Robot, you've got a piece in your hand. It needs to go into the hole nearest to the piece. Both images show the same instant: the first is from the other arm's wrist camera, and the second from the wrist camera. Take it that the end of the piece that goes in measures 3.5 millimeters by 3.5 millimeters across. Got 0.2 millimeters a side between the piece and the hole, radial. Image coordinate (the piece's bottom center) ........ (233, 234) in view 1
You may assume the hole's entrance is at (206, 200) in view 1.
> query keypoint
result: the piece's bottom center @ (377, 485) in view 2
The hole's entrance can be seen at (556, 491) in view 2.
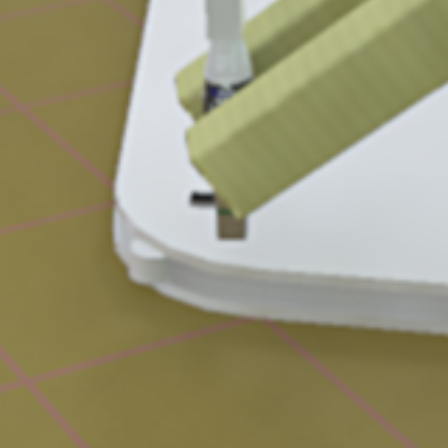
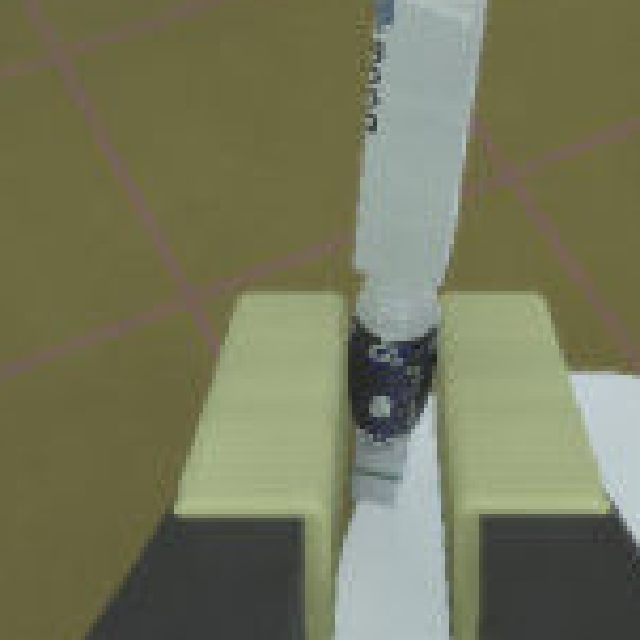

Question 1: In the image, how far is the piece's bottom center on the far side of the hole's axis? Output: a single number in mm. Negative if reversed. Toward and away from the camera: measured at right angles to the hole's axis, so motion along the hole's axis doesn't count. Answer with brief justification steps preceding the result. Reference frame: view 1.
View 1: bottom at (233, 234), hole at (206, 200)
View 2: bottom at (377, 485), hole at (556, 491)
Let g be the gap along the axis, d the offset away from view 1's camera, and s the offset to the right in view 1
s ≈ 3.5 mm
In view 1 it looks -3.7 mm out along the axis: 0.87 g + 0.49 d = -3.7
In view 2 it looks -13.2 mm across the axis (right is positive): 1.0 d + 0.06 s = -13.2
Solving: g = 3.3 mm, d = -13.4 mm
Answer: -13.4

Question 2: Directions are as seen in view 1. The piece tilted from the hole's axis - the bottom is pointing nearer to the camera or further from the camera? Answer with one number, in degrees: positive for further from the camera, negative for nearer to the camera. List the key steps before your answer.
If it were straight, the piece would be seen about 60° from end-on
It's seen about 62° from end-on
Its top leans 62 - 60 = 2° further from the camera, so its bottom points nearer to the camera
Answer: -2

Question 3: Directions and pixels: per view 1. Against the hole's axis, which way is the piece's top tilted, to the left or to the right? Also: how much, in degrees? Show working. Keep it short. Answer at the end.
Bottom at (233, 234)
20 mm back along its center line: (227, 74)
If it were straight, that would be at (250, 77)
The difference has a component of 22.4 px to the left
At about 9.25 px/mm, that's 22.4 / 9.25 = 2.4 mm
Its top leans asin(2.4 / 20) = 7° that way, so its bottom points to the right
Answer: 7° left

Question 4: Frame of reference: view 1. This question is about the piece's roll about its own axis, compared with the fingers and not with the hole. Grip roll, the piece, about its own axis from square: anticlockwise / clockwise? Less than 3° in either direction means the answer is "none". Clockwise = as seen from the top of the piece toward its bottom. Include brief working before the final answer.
Across its bottom, its midline runs from (217, 233) to (248, 234)
Square in the fingers, that would run from (217, 235) to (248, 232)
So it's rolled about 12° clockwise
Answer: clockwise

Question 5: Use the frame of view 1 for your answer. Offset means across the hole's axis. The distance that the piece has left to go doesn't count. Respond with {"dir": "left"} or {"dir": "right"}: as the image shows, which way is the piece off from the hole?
{"dir": "right"}

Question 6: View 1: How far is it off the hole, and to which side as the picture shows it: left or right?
3.5 mm to the right
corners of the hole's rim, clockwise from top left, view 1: (191, 191), (223, 193), (222, 209), (189, 206)
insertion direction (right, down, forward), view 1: [0.04, 0.82, 0.58]
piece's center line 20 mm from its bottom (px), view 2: (397, 311)
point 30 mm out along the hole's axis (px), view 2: (601, 261)
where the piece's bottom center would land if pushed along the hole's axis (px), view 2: (376, 506)
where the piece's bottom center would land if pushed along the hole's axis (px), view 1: (230, 257)

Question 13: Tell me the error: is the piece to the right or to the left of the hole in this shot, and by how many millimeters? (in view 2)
To the left, 13.5 millimeters

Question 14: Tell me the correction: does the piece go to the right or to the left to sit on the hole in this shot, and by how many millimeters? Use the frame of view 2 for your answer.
To the right, 13.5 millimeters

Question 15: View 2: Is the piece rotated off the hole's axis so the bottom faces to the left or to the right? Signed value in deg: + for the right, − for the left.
-2

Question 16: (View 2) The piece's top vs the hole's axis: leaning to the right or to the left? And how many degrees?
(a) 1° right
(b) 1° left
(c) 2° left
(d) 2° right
d
